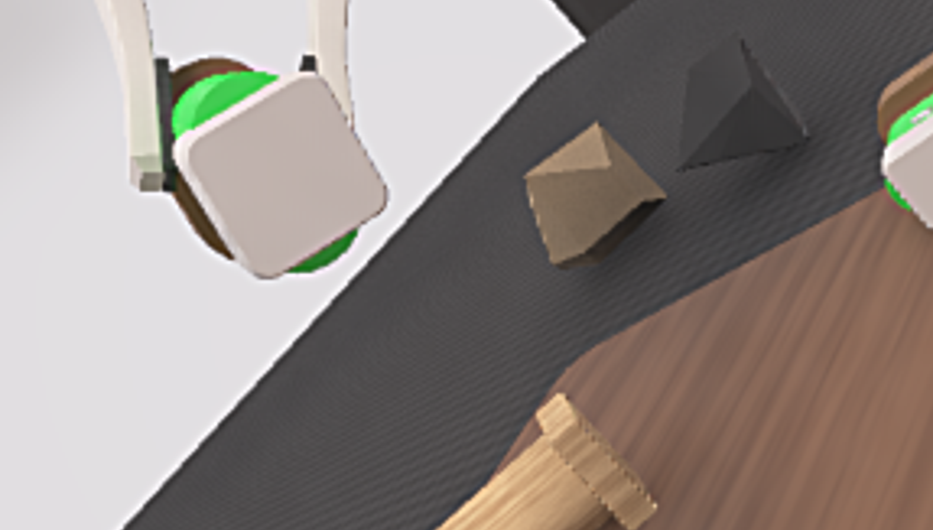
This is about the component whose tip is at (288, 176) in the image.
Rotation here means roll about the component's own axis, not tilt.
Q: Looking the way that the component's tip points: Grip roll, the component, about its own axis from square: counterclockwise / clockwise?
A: clockwise
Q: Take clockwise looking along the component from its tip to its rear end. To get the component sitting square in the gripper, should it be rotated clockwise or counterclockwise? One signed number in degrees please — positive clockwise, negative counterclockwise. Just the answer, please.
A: 29
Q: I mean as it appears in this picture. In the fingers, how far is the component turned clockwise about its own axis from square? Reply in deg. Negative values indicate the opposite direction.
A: -29
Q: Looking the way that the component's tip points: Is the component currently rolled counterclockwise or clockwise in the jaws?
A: clockwise
